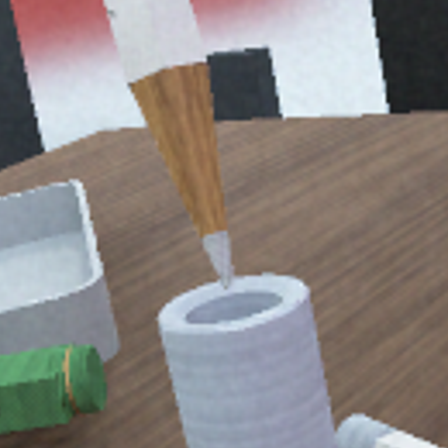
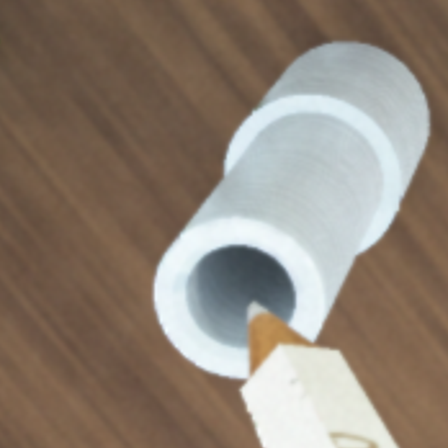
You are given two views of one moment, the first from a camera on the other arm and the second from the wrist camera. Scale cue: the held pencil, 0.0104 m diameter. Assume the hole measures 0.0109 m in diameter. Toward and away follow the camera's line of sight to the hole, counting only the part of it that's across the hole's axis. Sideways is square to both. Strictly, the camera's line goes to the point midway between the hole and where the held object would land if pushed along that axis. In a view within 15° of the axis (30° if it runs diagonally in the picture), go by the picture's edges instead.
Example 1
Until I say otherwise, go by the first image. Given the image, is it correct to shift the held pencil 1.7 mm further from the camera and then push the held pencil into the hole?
No. That move goes the wrong way. Tilt the held pencil's rear end 4 degrees to the right and 20 degrees nearer to the camera, pivoting on its leading end. Move the held pencil 1.7 mm nearer to the camera. Then guide it straight in.
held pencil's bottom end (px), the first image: (229, 287)
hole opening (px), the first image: (232, 300)
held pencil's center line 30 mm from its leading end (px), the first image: (155, 31)
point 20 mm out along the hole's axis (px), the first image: (195, 121)
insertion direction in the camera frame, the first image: [0.16, 0.89, 0.42]
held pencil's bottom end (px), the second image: (253, 307)
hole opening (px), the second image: (238, 300)
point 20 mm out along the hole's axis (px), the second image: (193, 374)
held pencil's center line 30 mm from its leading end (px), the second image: (312, 418)
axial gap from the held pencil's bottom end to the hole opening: 1.0 mm
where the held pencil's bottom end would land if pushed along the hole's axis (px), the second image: (255, 304)
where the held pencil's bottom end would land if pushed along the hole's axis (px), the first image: (231, 295)
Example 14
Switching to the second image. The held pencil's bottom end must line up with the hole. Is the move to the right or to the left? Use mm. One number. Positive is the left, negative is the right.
1.6
